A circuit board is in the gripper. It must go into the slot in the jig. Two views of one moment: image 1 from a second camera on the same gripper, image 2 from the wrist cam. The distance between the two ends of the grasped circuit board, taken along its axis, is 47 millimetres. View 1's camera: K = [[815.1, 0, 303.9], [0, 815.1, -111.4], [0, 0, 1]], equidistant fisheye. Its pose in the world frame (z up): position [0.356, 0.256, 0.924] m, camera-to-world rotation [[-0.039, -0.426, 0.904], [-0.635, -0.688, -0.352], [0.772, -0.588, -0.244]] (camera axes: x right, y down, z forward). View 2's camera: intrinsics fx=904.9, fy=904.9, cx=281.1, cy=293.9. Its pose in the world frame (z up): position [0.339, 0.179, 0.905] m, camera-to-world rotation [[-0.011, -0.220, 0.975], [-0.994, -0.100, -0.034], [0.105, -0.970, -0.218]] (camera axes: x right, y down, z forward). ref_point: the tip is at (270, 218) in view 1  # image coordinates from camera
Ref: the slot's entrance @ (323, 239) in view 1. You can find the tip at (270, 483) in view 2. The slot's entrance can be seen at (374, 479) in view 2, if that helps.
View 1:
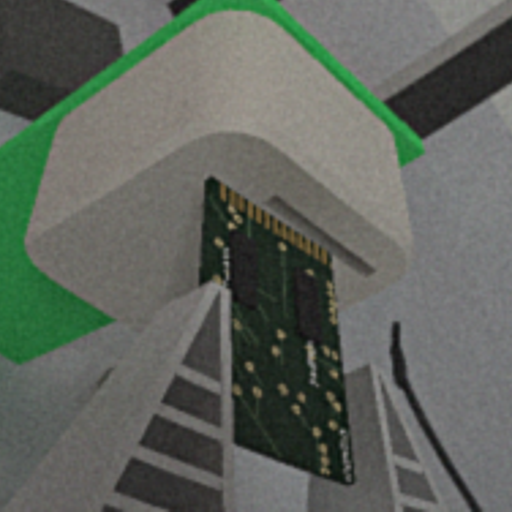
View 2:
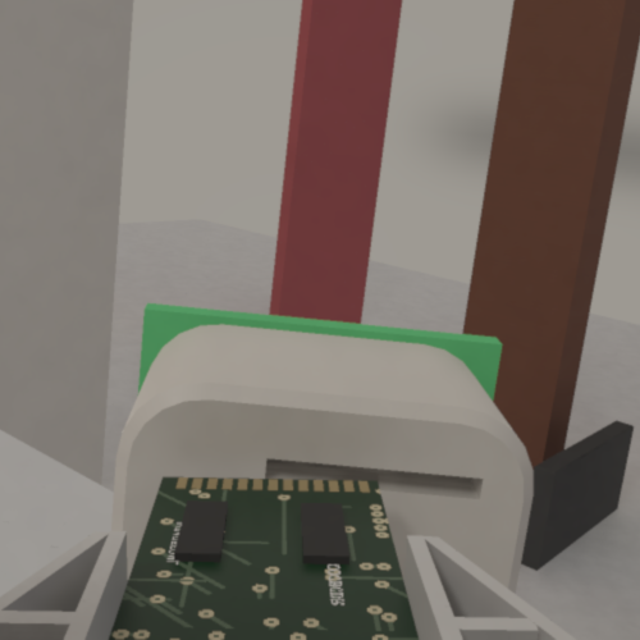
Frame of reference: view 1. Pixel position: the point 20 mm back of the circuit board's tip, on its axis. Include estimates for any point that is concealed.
(273, 308)
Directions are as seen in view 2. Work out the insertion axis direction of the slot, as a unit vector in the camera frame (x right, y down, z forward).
[-0.01, -0.22, 0.98]
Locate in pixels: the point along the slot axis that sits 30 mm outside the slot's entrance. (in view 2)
(405, 596)
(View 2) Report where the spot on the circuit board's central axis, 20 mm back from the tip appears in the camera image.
(267, 553)
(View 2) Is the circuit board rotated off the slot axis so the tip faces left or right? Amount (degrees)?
0°
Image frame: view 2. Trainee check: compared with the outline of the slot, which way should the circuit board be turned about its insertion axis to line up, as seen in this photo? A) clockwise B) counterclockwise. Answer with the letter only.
A
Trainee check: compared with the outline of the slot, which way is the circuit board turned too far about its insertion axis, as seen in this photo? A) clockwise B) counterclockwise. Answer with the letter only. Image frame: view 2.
B
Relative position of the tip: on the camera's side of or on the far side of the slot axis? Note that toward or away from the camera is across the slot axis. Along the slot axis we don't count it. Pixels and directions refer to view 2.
Camera's side
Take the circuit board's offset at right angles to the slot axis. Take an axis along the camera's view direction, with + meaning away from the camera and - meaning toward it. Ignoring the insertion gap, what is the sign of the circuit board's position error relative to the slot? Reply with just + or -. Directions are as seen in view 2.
-
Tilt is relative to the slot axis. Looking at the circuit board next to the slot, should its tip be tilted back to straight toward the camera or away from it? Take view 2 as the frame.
Its tip should be tilted back toward the camera.
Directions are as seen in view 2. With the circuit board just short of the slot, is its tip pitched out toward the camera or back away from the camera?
Back away from the camera
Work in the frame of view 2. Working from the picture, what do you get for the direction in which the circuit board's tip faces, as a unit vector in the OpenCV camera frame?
[0.00, -0.19, 0.98]
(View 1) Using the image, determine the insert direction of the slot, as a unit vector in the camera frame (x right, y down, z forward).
[-0.04, -0.43, 0.90]
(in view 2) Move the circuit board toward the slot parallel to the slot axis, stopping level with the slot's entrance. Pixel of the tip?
(270, 471)
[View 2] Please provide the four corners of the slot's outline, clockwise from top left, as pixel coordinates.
(266, 458), (483, 478), (479, 499), (264, 479)
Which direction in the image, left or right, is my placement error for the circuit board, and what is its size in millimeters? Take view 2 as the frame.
Left, 14 mm
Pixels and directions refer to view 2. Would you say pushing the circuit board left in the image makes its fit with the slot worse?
Yes
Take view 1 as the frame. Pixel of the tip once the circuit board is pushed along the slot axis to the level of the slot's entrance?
(270, 201)
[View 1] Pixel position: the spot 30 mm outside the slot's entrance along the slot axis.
(333, 374)
